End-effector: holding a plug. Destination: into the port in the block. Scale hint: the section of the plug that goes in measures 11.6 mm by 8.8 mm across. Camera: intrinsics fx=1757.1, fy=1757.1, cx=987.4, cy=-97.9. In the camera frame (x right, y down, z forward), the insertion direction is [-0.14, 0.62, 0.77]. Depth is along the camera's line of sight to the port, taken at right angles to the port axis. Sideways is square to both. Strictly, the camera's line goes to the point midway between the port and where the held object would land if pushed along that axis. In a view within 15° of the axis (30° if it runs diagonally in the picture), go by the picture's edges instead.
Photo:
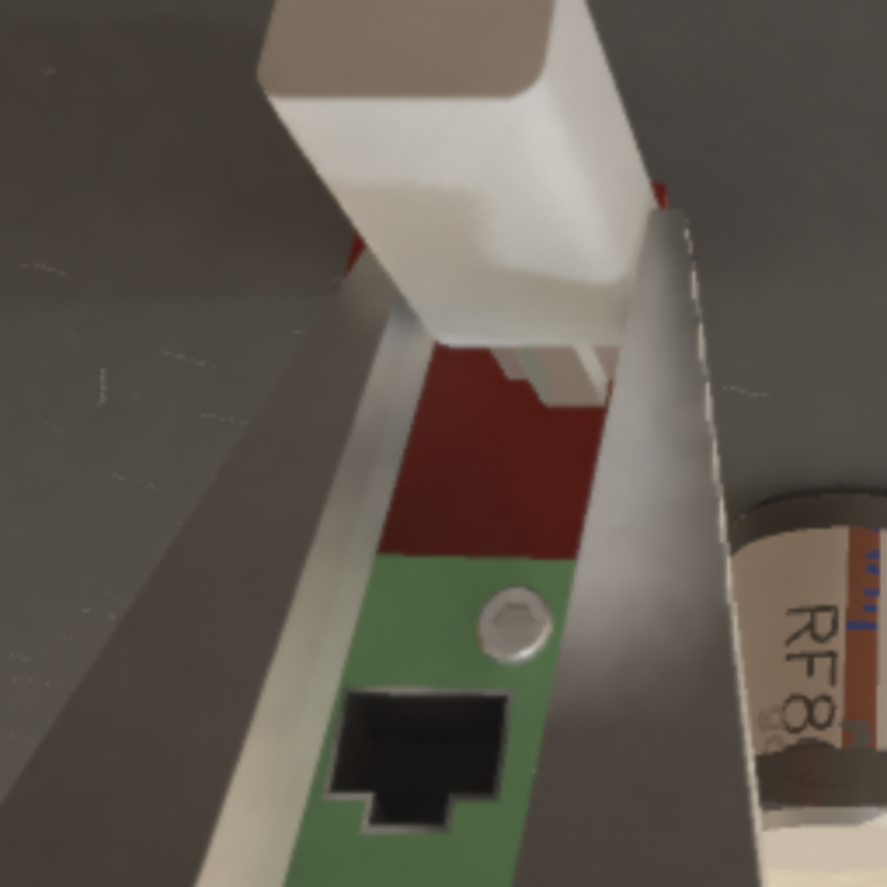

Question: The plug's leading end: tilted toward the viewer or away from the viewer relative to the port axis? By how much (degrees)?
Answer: away, 1 degree
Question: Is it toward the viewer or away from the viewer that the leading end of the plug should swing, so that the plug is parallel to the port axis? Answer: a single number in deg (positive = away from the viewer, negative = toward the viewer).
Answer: -1
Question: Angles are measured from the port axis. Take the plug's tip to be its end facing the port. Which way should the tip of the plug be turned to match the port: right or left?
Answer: Left
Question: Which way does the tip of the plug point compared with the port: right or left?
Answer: Right
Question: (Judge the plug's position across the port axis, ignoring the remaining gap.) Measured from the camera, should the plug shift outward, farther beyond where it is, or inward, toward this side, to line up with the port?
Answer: Inward
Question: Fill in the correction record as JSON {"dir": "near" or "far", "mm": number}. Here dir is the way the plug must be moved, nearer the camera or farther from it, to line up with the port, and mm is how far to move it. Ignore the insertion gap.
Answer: {"dir": "near", "mm": 25}
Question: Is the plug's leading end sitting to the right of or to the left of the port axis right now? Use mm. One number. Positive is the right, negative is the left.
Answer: 19
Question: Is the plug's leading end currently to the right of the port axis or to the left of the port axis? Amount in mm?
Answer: right, 19 mm
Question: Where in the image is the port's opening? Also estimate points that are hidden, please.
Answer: (420, 743)
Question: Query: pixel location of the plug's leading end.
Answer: (584, 342)
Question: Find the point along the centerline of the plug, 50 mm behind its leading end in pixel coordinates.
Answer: (432, 44)
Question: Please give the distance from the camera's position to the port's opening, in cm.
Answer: 15.7 cm
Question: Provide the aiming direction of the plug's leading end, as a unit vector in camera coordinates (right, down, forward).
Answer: [0.00, 0.57, 0.82]
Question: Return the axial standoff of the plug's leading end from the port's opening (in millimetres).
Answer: 8 mm
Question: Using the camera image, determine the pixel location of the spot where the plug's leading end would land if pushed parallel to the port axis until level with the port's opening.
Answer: (587, 383)
